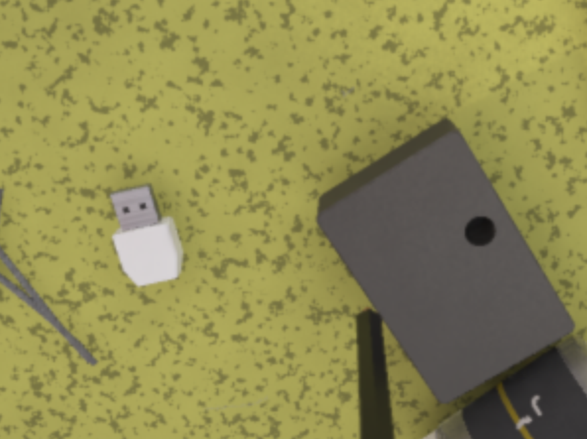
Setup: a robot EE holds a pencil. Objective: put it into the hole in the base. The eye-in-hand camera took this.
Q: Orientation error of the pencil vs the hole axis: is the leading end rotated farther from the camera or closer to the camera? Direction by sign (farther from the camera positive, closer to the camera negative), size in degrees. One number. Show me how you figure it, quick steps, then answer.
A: If it were straight, the pencil would be seen about 22° from end-on
It's seen about 22° from end-on
Its rear end leans 22 - 22 = 0°
Answer: 0

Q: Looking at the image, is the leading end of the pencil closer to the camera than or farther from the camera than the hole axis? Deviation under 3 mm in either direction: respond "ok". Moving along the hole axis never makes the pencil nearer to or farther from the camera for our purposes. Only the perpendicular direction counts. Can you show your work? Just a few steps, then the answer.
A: Leading end at (367, 307), hole at (480, 231)
Gap along the axis ≈ 31.1 mm
Pushed straight in, it lands at (364, 268)
Its miss has a component of 4.4 px farther from the camera
Scale that way ≈ 3.23 px/mm
Offset = 4.4 / 3.23 = 1.4 mm
Answer: ok

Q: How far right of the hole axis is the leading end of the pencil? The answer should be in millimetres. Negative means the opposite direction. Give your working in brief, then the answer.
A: Leading end at (367, 307), hole at (480, 231)
Gap along the axis ≈ 31.1 mm
Pushed straight in, it lands at (364, 268)
Its miss has a component of 121.4 px left
Scale that way ≈ 3.42 px/mm
Offset = 121.4 / 3.42 = 35.5 mm
Answer: -35.5

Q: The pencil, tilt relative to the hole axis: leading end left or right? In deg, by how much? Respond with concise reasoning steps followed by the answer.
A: Leading end at (367, 307)
50 mm back along its center line: (374, 397)
If it were straight, that would be at (374, 397)
The difference has a component of 0.0 px right
At about 4.87 px/mm, that's 0.0 / 4.87 = 0.0 mm
Its rear end leans asin(0.0 / 50) = 0° that way
Answer: 0°
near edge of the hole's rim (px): (476, 216)
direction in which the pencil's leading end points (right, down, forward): [-0.04, -0.32, 0.95]
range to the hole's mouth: 25.2 cm
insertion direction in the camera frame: [-0.04, -0.32, 0.95]
